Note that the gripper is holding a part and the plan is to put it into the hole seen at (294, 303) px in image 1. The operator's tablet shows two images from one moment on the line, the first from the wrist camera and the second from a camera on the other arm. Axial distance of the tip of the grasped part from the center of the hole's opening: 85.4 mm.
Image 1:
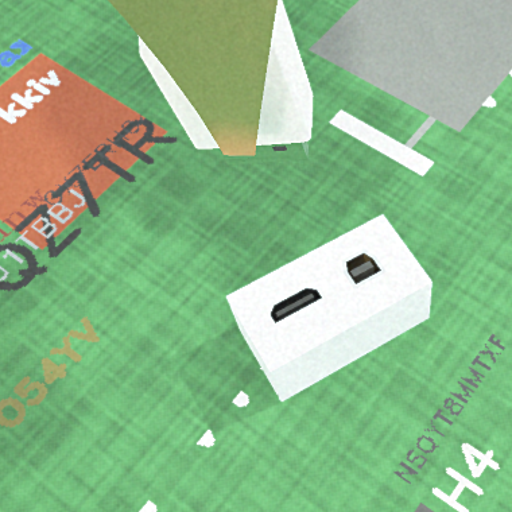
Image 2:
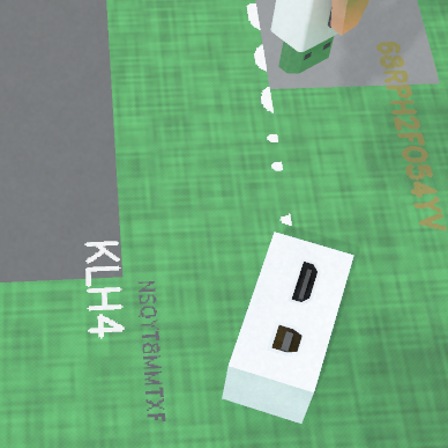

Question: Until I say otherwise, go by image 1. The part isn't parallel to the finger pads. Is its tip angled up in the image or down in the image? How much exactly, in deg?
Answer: 5 degrees up
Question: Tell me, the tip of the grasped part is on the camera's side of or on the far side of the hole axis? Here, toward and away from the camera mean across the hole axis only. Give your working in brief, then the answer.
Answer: Image 1: tip at (268, 152), hole at (294, 303)
Image 2: tip at (306, 61), hole at (305, 282)
Let g be the gap along the axis, d the offset away from image 1's camera, and s the offset to the right in image 1
s ≈ 2.2 mm
In image 1 it looks 26.3 mm out along the axis: 0.46 g + 0.89 d - 0.01 s = 26.3
In image 2 it looks 48.5 mm out along the axis: 0.55 g - 0.24 d - 0.8 s = 48.5
Solving: g = 85.1 mm, d = -14.4 mm
Answer: camera's side
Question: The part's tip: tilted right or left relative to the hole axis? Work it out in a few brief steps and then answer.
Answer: Tip at (268, 152)
10 mm back along its center line: (253, 118)
If it were straight, that would be at (260, 114)
The difference has a component of 7.6 px left
At about 6.26 px/mm, that's 7.6 / 6.26 = 1.2 mm
Its top leans asin(1.2 / 10) = 7° that way, so its tip points right
Answer: right
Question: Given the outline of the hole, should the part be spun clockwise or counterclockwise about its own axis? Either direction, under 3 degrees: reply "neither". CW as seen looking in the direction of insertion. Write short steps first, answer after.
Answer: Across its tip, its midline runs from (229, 155) to (308, 149)
Matched to the hole, that would run from (233, 172) to (303, 132)
So it's rolled about 32° clockwise
Answer: counterclockwise
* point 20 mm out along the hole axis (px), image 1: (285, 268)
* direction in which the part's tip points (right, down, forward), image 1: [0.11, 0.42, 0.90]
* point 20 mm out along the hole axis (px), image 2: (316, 246)
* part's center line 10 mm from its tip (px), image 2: (315, 24)
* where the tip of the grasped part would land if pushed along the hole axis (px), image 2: (262, 263)
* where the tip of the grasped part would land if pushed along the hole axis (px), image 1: (314, 348)
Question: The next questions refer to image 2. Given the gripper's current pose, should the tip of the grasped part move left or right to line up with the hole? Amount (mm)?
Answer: 14.4 mm right
